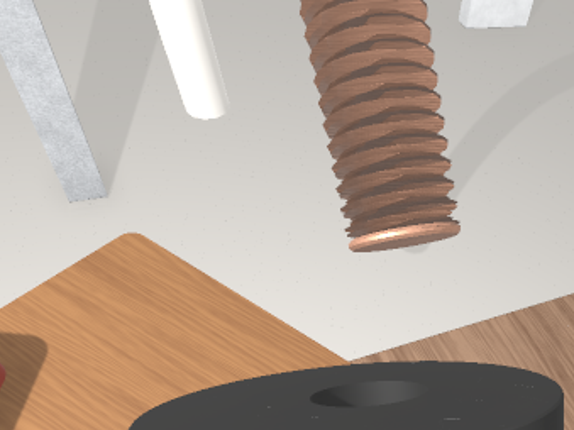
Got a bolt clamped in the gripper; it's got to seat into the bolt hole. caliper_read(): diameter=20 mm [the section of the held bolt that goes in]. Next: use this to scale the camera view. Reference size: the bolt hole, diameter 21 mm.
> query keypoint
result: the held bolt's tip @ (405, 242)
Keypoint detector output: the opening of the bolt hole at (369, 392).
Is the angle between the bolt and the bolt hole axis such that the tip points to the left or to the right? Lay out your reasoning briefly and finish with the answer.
Tip at (405, 242)
30 mm back along its center line: (370, 47)
If it were straight, that would be at (391, 43)
The difference has a component of 21.0 px to the left
At about 6.4 px/mm, that's 21.0 / 6.4 = 3.3 mm
Its rear end leans asin(3.3 / 30) = 6° that way, so its tip points to the right
Answer: right
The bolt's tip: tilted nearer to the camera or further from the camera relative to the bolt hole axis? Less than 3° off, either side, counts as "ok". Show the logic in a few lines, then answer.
Tip at (405, 242)
30 mm back along its center line: (370, 47)
If it were straight, that would be at (391, 43)
The difference has a component of 2.4 px further from the camera
At about 2.68 px/mm, that's 2.4 / 2.68 = 0.9 mm
Its rear end leans asin(0.9 / 30) = 2° that way, so its tip points nearer to the camera
Answer: ok
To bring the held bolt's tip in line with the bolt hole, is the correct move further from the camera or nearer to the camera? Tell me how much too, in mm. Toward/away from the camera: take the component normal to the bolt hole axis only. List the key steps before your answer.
Tip at (405, 242), bolt hole at (369, 392)
Gap along the axis ≈ 25.4 mm
Pushed straight in, it lands at (416, 388)
Its miss has a component of 0.2 px further from the camera
Scale that way ≈ 1.13 px/mm
Offset = 0.2 / 1.13 = 0.2 mm
Answer: nearer, 0.2 mm
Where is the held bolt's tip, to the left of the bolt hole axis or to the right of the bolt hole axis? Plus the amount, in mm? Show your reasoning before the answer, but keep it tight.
Tip at (405, 242), bolt hole at (369, 392)
Gap along the axis ≈ 25.4 mm
Pushed straight in, it lands at (416, 388)
Its miss has a component of 46.7 px to the right
Scale that way ≈ 5.57 px/mm
Offset = 46.7 / 5.57 = 8.4 mm
Answer: right, 8.4 mm
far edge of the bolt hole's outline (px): (370, 381)
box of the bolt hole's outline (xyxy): [309, 380, 427, 406]
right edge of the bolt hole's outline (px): (427, 388)
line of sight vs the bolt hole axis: 78°
